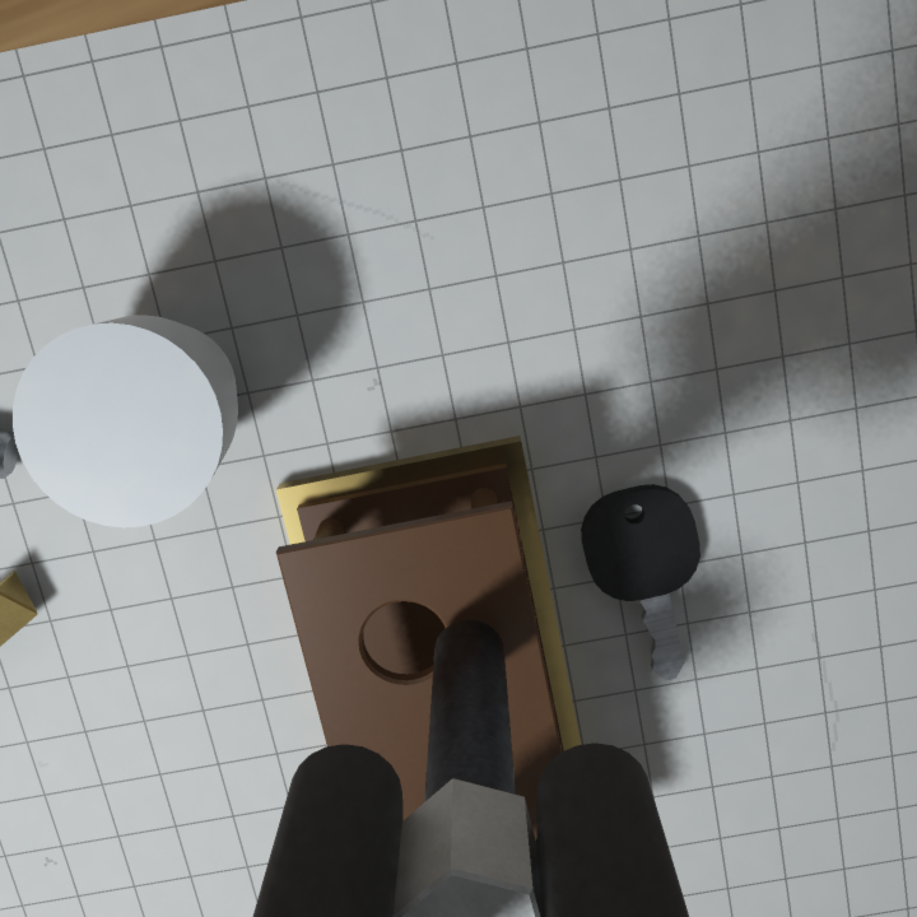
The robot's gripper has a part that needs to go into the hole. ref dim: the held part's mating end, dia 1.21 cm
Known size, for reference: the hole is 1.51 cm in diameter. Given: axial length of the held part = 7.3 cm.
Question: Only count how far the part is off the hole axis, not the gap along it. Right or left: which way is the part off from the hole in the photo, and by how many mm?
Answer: Right, 11 mm
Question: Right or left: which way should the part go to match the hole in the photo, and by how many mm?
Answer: Left, 11 mm
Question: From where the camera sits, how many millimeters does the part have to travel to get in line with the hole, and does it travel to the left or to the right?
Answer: 11 mm, to the left
